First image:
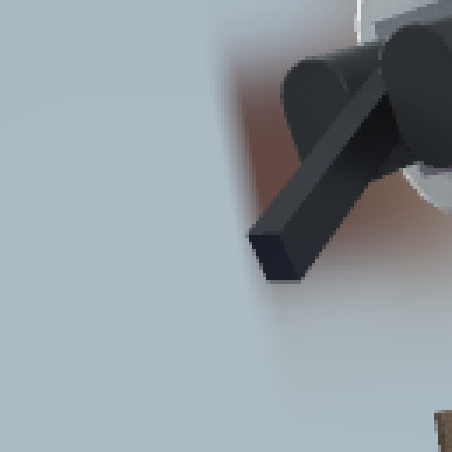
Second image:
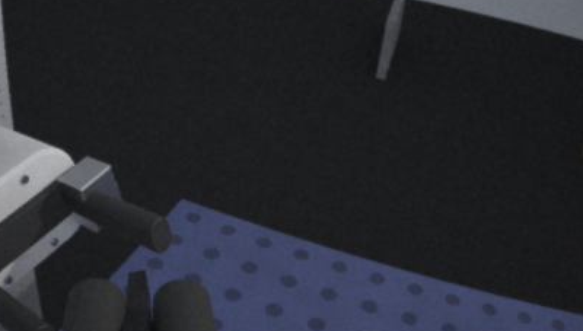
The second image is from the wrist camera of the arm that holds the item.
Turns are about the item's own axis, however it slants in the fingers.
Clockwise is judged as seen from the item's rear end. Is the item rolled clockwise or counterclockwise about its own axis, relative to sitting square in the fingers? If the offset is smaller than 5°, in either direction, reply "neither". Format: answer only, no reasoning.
Counterclockwise
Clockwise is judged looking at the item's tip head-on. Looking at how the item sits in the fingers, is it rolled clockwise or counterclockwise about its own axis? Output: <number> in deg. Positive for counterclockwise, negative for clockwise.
-11
